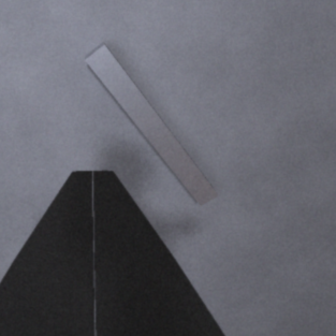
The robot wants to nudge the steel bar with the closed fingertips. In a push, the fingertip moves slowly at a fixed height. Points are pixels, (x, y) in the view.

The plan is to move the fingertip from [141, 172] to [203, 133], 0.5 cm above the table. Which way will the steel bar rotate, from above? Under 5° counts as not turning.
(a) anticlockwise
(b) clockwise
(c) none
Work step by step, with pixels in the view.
In the view, it goes mostly right.
The center of mass is at [155, 129].
The push's line passes below the center of mass.
Pushing right, below the center of mass, turns it counterclockwise.
Answer: a
